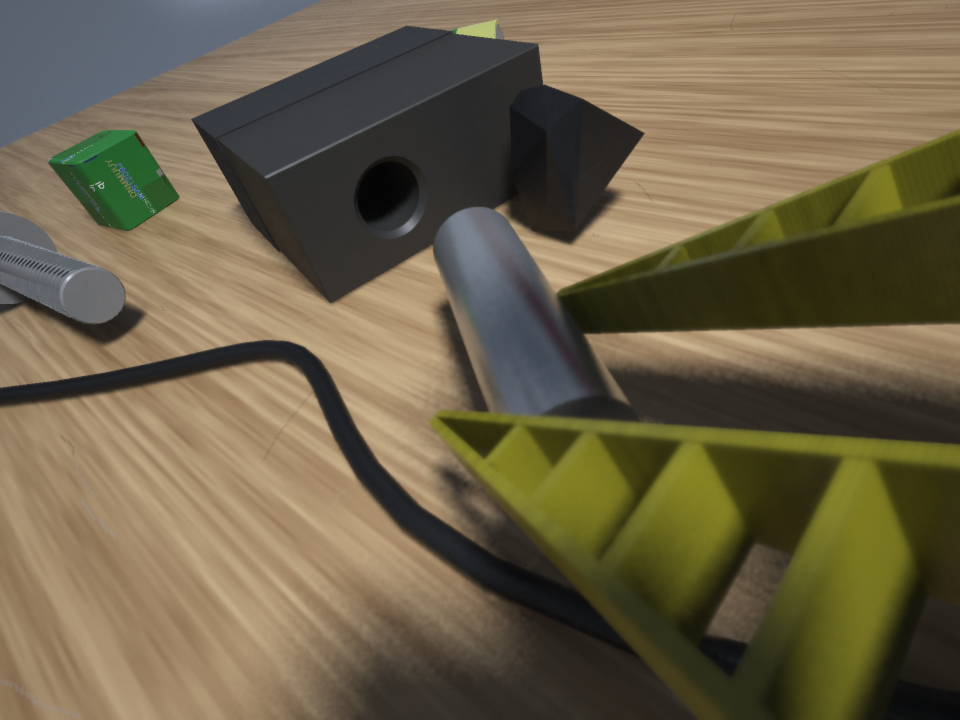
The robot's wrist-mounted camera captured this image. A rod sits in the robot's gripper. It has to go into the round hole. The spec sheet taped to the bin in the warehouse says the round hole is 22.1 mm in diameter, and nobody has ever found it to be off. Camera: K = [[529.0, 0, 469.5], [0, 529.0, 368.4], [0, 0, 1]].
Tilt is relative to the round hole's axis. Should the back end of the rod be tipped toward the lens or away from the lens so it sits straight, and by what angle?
Away from the lens, 16°

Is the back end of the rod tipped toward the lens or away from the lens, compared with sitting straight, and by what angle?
Toward the lens, 16°

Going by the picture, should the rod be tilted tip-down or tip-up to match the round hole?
tip-down

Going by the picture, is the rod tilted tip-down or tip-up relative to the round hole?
tip-up

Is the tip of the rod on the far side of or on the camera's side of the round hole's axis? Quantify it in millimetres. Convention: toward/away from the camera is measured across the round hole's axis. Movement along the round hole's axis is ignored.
0.1 mm to the camera's side

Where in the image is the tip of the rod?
(474, 247)

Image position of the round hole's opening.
(392, 199)

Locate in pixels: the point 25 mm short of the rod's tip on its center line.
(499, 297)

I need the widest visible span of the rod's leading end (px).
84

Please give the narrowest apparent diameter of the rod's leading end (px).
74

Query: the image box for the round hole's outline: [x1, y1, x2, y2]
[360, 162, 422, 232]

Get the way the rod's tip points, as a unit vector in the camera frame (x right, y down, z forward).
[-0.22, -0.62, 0.75]

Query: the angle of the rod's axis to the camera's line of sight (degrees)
29

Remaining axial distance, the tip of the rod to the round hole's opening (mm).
46.2 mm

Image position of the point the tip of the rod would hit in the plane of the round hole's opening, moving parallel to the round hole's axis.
(391, 198)

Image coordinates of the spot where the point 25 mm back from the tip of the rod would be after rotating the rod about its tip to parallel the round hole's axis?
(536, 284)
